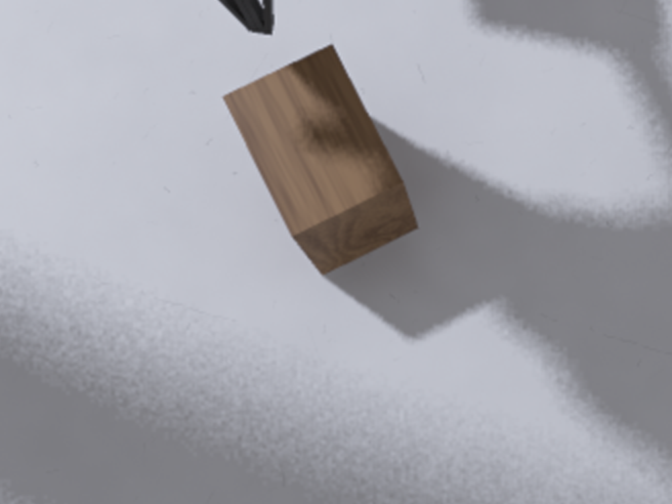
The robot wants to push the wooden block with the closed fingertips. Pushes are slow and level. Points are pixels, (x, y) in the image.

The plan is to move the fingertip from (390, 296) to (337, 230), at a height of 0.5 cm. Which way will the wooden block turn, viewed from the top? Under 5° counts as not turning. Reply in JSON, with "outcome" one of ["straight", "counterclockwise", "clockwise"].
{"outcome": "clockwise"}
